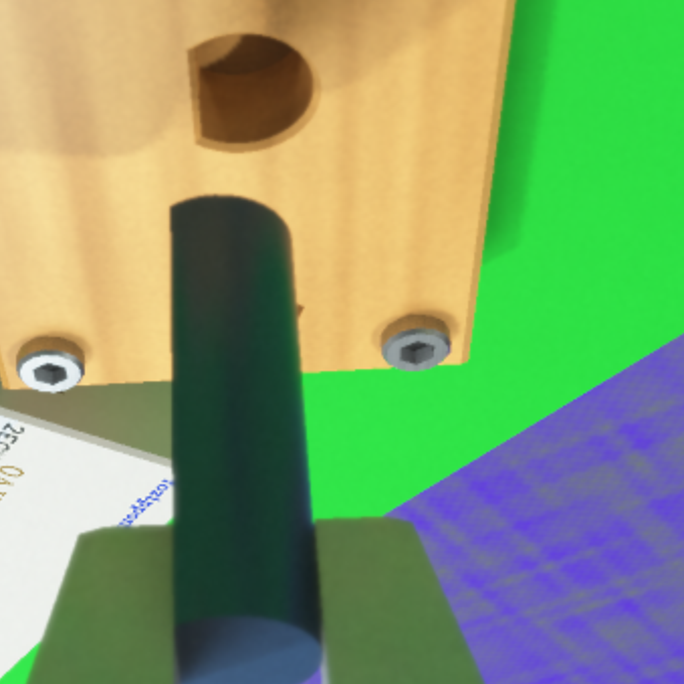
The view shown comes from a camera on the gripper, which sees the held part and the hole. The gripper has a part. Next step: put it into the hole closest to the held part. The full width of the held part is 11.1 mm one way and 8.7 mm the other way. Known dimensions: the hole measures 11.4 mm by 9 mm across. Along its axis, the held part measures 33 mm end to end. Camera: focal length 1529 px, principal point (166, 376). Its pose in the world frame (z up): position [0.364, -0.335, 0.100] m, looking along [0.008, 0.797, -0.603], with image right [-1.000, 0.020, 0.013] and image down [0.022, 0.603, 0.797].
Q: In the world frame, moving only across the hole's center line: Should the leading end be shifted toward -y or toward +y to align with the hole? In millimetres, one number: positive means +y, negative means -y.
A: -1.8
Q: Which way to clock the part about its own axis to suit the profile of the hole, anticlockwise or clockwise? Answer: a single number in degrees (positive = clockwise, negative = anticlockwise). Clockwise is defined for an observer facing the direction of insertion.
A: -0.9
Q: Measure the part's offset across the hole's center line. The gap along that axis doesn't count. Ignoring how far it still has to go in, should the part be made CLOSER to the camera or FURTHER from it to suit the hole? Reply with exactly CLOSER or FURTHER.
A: CLOSER
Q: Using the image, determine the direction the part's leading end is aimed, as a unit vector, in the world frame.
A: [-0.01, 0.00, -1.00]
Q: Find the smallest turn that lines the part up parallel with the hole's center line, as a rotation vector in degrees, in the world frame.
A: [0, 0, 0]
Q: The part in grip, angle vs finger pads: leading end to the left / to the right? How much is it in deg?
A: 0.0°
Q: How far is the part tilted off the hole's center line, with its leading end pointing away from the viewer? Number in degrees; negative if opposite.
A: 0.0
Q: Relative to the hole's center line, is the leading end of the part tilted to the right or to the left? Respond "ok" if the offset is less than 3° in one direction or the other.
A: ok
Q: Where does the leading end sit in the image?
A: (216, 247)
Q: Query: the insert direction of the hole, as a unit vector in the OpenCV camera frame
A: [-0.01, -0.80, 0.60]
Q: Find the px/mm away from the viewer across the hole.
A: 9.7
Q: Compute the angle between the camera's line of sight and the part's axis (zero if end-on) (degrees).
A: 48.1
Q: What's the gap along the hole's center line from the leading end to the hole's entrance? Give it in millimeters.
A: 14.1 mm
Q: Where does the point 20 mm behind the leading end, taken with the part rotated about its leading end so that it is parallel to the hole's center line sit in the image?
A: (226, 476)
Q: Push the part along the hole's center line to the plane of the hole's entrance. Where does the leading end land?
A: (210, 113)
